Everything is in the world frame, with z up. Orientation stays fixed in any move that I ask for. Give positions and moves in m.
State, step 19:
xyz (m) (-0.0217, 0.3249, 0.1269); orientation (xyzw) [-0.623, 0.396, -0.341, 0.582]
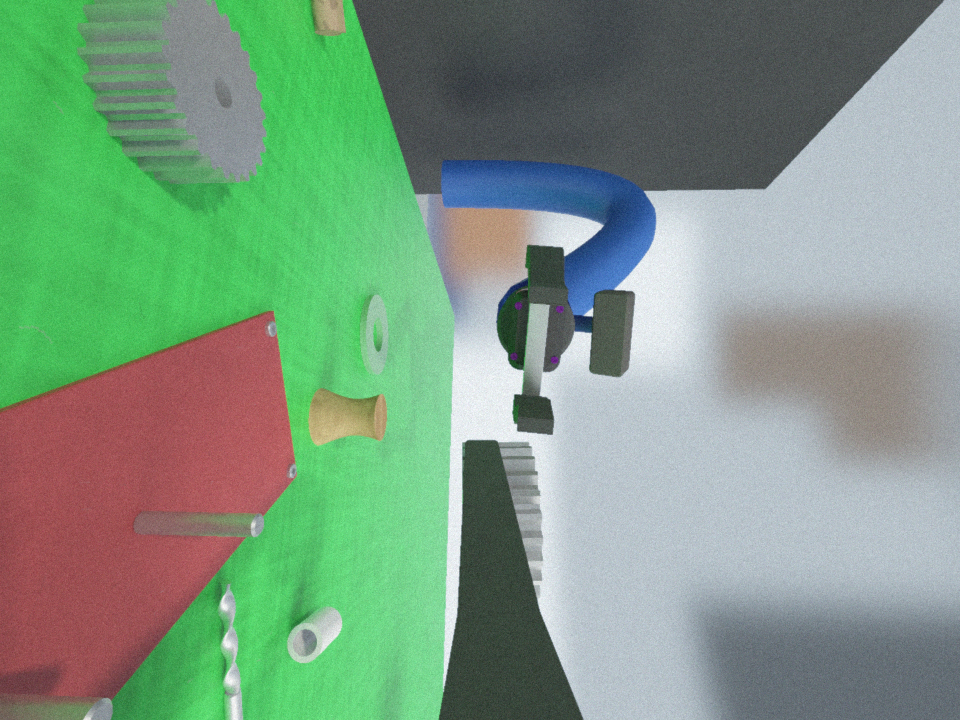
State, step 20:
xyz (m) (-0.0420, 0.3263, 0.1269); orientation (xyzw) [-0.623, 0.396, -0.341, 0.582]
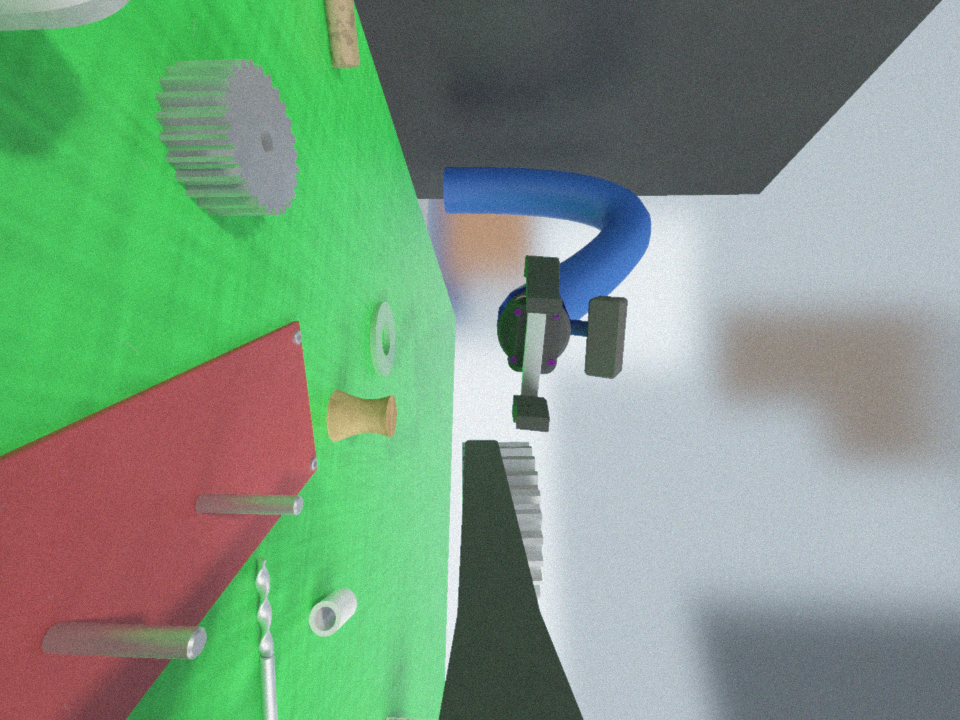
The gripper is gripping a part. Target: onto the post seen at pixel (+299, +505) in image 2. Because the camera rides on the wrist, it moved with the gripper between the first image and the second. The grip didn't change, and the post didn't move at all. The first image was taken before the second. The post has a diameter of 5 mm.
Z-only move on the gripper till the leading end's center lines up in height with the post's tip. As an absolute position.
(-0.0420, 0.3263, 0.0828)
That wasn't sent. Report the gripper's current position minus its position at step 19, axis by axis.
(-0.0203, 0.0014, 0.0000)
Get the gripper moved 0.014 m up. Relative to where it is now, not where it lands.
(0.0000, 0.0000, 0.0140)
